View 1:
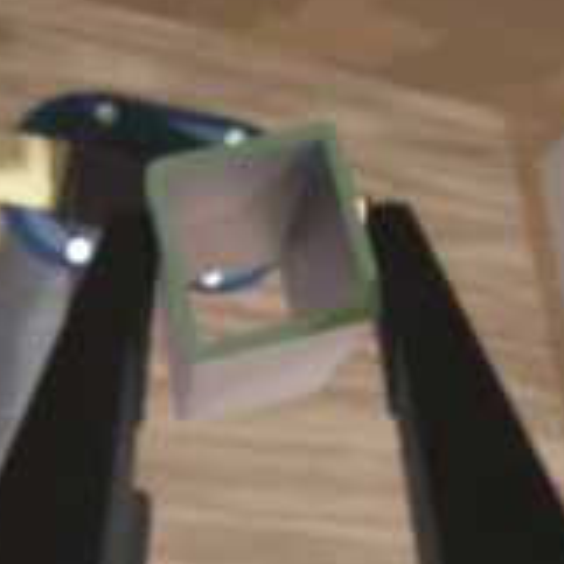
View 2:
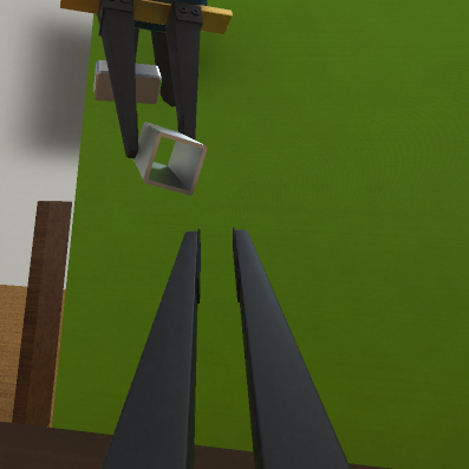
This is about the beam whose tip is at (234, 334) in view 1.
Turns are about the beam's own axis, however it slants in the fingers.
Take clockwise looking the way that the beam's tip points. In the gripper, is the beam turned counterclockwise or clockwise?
Counterclockwise
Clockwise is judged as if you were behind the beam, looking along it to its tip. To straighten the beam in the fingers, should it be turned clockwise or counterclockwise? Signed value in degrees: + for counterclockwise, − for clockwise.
-12
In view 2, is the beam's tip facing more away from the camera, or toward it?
Toward
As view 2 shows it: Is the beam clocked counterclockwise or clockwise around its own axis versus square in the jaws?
Clockwise
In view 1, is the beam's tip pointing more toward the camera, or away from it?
Away
